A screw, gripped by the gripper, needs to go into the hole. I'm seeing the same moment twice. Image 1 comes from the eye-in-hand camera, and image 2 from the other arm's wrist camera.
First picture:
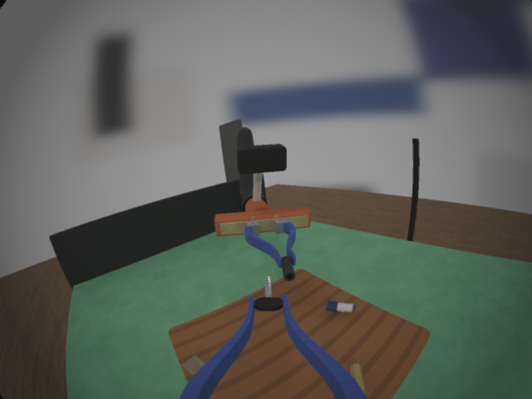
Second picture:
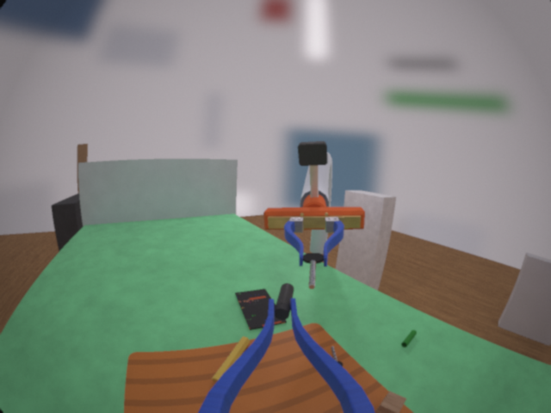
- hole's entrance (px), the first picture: (289, 276)
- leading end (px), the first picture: (268, 278)
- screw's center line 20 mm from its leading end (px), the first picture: (268, 290)
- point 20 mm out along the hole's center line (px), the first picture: (292, 290)
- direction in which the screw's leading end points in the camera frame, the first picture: [-0.01, -0.09, 1.00]
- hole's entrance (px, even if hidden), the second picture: (287, 288)
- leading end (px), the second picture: (311, 287)
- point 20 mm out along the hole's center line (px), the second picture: (290, 274)
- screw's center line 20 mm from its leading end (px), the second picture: (312, 271)
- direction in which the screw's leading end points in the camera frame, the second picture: [-0.17, 0.35, -0.92]
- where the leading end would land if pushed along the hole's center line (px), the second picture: (311, 288)
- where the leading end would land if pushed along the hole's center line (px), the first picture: (268, 277)
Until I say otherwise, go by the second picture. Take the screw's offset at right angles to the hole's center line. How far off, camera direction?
2.5 mm too close to the camera.
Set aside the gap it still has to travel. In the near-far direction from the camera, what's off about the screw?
It's too near the camera.
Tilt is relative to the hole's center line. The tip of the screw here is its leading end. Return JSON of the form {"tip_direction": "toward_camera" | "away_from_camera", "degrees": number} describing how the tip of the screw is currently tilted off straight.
{"tip_direction": "away_from_camera", "degrees": 7}
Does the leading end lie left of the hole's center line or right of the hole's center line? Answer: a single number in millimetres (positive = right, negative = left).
17.7
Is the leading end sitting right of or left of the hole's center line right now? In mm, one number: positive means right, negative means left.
17.7
